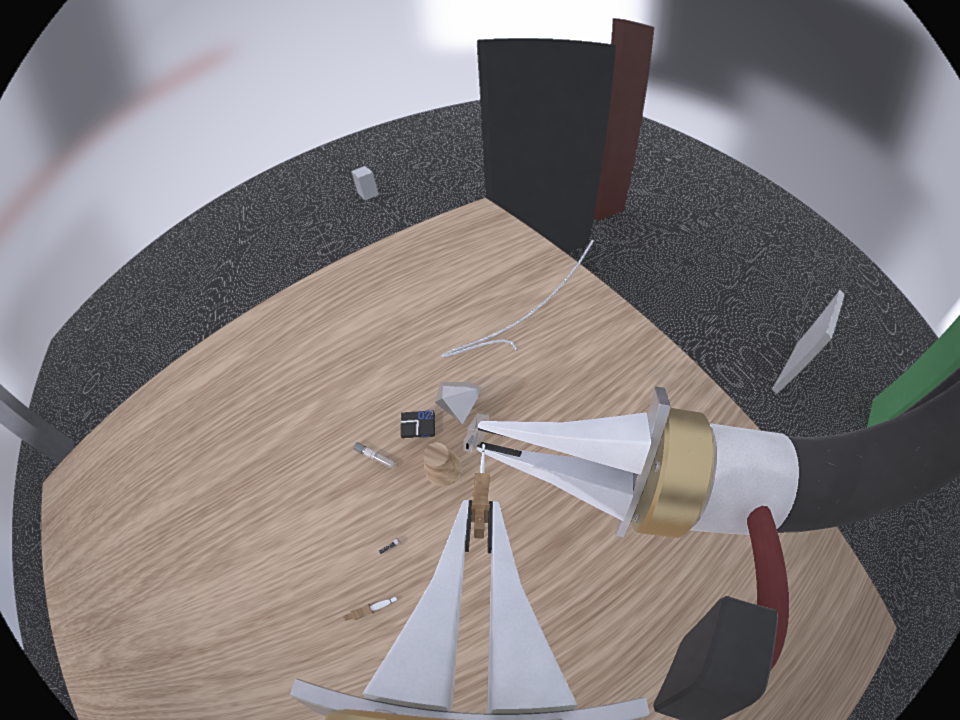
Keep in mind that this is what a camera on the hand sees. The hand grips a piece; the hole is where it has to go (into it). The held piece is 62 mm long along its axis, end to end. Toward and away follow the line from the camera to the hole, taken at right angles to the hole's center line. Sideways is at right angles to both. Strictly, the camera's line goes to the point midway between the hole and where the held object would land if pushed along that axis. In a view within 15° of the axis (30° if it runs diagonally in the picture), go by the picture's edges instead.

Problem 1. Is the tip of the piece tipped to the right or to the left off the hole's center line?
left
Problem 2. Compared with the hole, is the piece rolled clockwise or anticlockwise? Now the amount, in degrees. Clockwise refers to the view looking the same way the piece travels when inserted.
Unclear from this view: probably between 19.0° clockwise and 24.0° anticlockwise. I'd look again from closer, or from another side.
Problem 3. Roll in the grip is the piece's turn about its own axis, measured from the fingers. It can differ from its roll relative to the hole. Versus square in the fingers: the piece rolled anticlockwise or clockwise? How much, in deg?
Unclear from this view: somewhere between 13.0° clockwise and 31.0° anticlockwise. A closer look or another angle would help.
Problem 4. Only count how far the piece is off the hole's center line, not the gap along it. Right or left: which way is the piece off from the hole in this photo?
It's off to the right.
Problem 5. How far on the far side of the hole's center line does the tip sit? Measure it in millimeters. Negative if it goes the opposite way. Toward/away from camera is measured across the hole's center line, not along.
-5.5
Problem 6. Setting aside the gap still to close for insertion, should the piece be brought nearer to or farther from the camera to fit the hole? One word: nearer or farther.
farther
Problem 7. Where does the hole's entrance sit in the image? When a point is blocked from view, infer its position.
[467, 446]
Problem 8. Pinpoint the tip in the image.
[483, 446]
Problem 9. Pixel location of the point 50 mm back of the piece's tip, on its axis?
[480, 512]
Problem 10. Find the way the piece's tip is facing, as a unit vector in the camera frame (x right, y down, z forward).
[0.02, -0.33, 0.95]
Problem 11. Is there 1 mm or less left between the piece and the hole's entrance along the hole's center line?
yes
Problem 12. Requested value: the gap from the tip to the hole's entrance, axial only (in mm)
0.4 mm
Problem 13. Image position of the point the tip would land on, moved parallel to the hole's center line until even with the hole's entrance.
[483, 446]
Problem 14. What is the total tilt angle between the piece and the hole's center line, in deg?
15.1°
